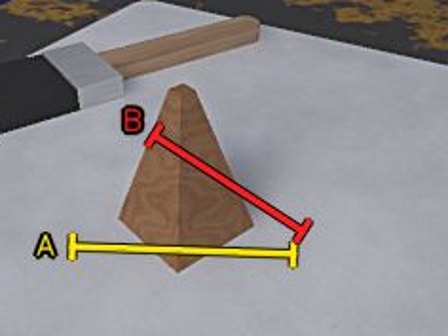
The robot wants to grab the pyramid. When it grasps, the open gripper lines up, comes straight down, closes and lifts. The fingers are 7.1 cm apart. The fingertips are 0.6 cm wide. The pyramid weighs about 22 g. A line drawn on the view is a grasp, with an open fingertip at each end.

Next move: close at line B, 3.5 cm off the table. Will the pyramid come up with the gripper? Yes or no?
Yes
